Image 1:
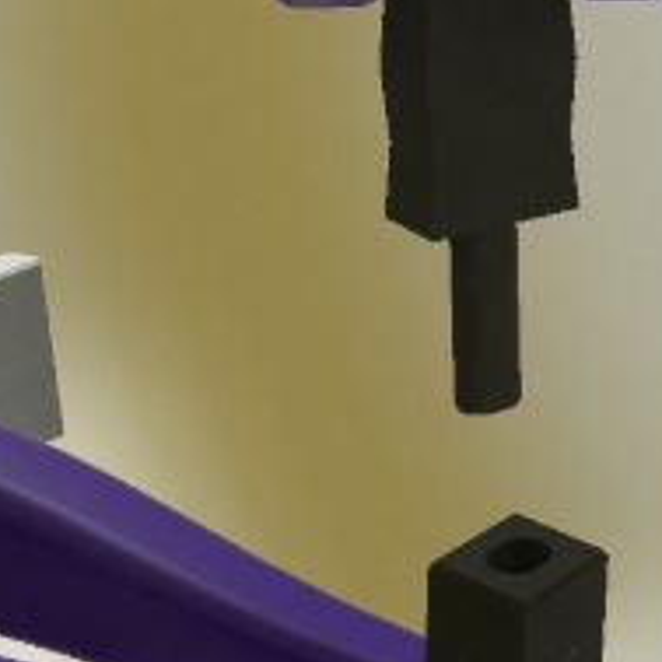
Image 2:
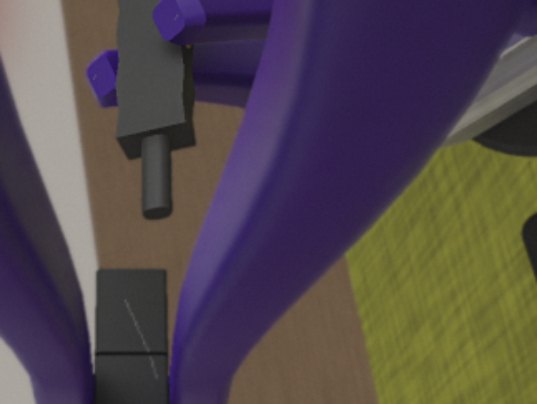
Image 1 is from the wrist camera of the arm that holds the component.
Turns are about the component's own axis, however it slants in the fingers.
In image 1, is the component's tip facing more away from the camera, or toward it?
Away
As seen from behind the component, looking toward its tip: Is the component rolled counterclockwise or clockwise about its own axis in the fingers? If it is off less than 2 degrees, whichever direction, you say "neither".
Counterclockwise
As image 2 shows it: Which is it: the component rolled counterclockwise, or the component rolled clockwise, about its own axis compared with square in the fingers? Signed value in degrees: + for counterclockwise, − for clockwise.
-32
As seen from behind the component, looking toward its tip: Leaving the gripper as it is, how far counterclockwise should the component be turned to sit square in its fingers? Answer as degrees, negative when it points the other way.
-32
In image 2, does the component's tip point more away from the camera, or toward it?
Toward
